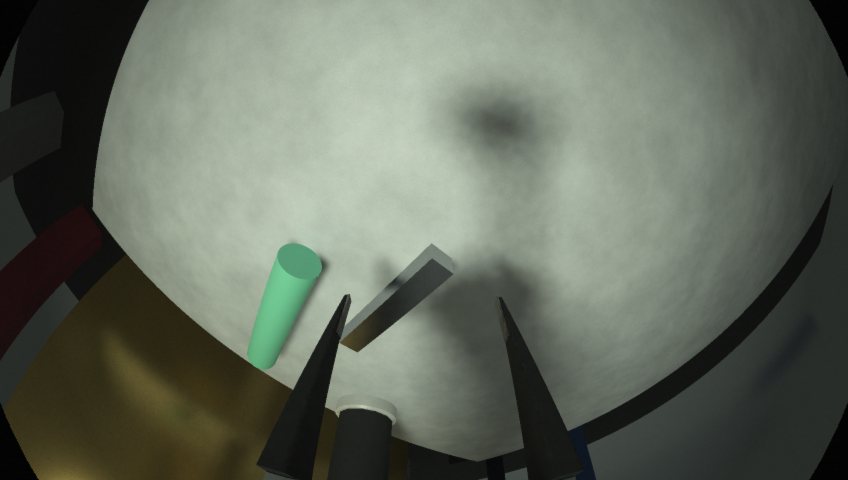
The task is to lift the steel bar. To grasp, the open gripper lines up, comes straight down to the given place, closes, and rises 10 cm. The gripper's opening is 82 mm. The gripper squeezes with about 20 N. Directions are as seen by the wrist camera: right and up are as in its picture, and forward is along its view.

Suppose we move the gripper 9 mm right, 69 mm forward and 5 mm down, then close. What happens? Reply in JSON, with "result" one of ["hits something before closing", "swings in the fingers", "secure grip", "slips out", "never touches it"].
{"result": "swings in the fingers"}
